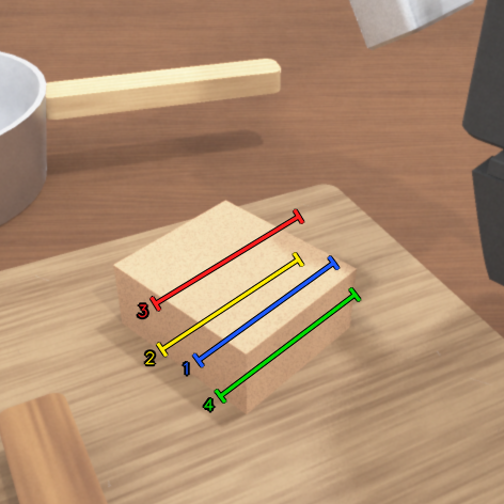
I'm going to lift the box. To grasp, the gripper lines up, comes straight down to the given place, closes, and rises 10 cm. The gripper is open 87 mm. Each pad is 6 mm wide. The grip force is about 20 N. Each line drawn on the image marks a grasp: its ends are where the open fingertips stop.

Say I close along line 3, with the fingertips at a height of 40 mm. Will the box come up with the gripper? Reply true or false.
false
